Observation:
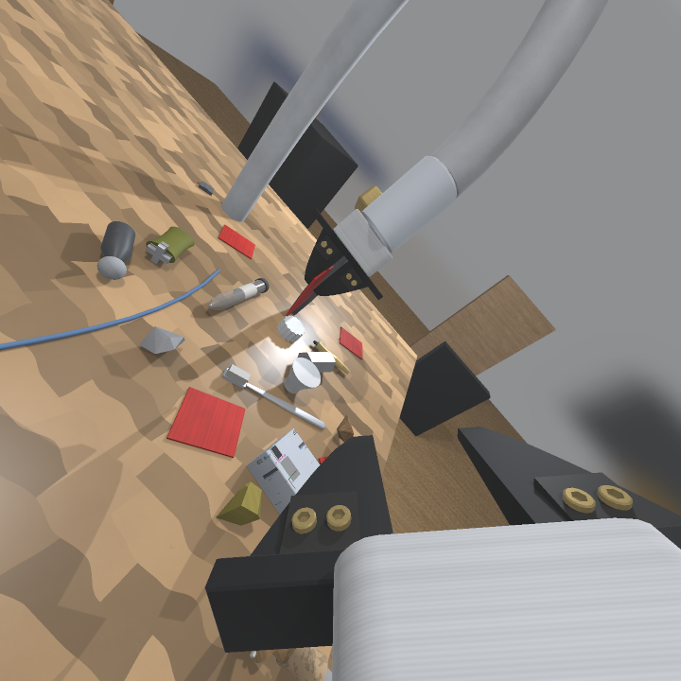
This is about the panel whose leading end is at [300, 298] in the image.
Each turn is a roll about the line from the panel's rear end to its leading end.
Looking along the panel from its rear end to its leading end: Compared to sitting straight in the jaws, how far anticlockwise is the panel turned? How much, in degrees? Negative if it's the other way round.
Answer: -11
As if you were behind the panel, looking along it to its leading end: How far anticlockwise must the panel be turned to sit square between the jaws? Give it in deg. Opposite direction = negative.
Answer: 11
